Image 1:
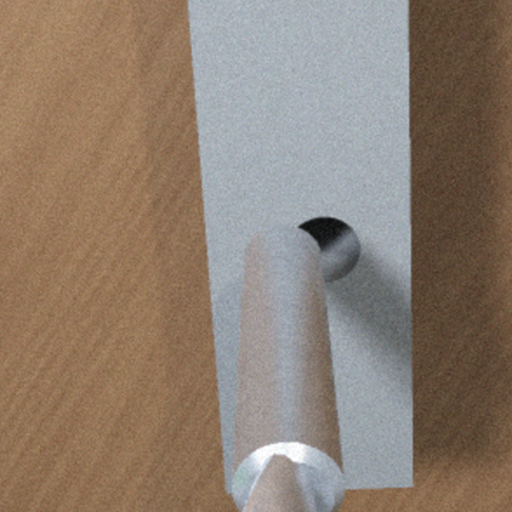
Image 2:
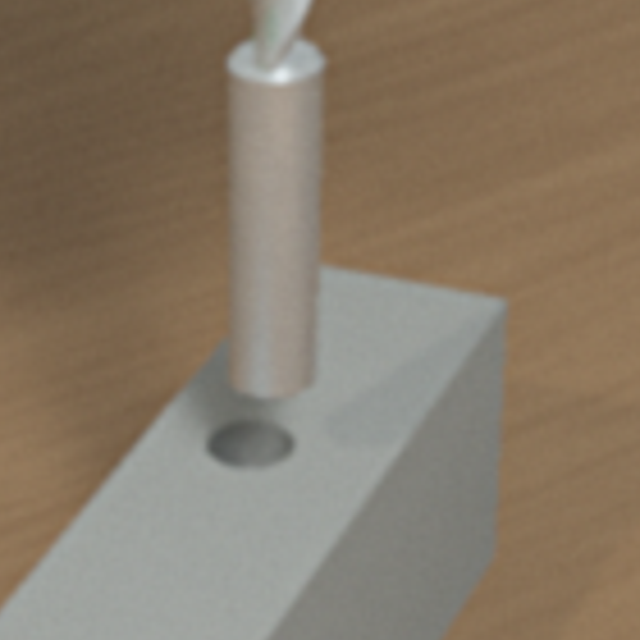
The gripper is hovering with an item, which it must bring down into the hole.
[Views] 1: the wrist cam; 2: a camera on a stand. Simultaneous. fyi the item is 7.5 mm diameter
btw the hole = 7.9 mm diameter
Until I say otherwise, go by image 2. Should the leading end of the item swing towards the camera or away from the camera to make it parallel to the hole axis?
away
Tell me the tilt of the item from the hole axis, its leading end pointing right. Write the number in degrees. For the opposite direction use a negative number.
-1
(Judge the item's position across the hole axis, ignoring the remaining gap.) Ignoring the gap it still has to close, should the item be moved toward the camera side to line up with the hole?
No
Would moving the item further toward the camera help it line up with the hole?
No
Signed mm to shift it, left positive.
2.0 mm
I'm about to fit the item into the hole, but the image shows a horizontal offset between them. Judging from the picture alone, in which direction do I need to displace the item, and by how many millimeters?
Left, 2.0 mm.
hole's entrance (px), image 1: (324, 249)
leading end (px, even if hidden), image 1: (282, 255)
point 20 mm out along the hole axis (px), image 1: (336, 363)
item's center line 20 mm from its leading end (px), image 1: (286, 397)
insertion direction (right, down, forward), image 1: [0.01, -0.28, 0.96]
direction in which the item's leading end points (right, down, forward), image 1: [0.01, -0.31, 0.95]
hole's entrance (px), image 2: (250, 444)
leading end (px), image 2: (272, 383)
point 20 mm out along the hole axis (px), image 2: (247, 243)
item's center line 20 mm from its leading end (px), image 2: (274, 165)
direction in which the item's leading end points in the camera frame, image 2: [0.05, 0.78, 0.62]
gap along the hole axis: 10.2 mm
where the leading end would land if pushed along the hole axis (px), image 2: (273, 485)
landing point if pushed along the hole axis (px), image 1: (281, 207)
